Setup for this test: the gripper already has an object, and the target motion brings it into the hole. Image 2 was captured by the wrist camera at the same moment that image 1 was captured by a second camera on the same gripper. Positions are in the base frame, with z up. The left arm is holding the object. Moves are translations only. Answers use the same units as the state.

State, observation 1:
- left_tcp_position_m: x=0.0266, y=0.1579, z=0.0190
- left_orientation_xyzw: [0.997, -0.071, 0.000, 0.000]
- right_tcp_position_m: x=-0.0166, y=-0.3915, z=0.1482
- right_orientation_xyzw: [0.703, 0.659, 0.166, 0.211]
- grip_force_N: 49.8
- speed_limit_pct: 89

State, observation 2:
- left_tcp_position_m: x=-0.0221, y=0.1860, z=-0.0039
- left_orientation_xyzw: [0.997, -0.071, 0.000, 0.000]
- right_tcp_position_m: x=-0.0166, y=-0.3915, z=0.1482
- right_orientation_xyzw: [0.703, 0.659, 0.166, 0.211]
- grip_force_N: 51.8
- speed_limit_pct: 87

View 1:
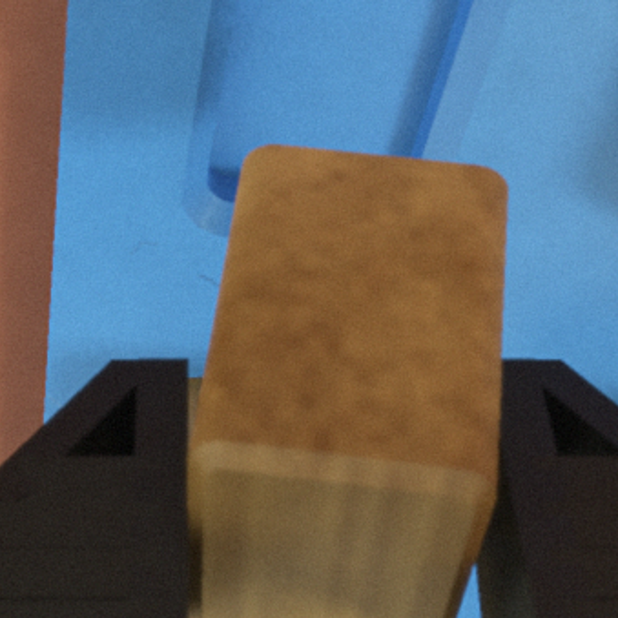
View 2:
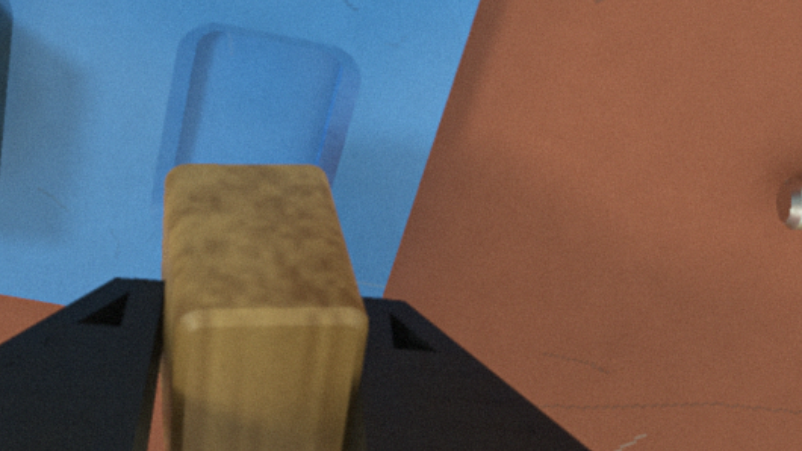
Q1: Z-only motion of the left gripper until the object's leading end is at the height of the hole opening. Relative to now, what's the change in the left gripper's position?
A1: x=0.0000, y=0.0000, z=-0.0199
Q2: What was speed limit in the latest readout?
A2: 87%
